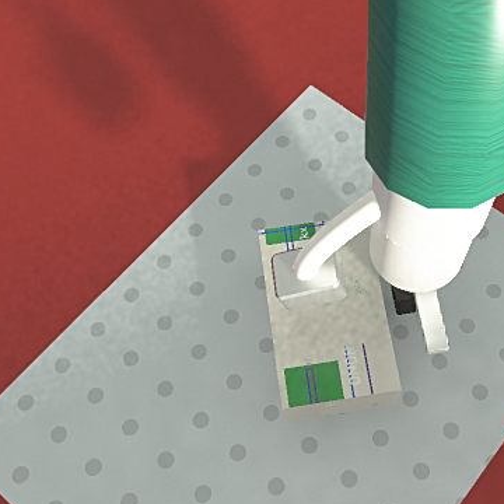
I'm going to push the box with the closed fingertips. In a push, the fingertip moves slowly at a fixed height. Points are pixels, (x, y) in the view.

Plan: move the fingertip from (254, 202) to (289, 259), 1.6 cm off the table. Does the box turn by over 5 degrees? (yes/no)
no
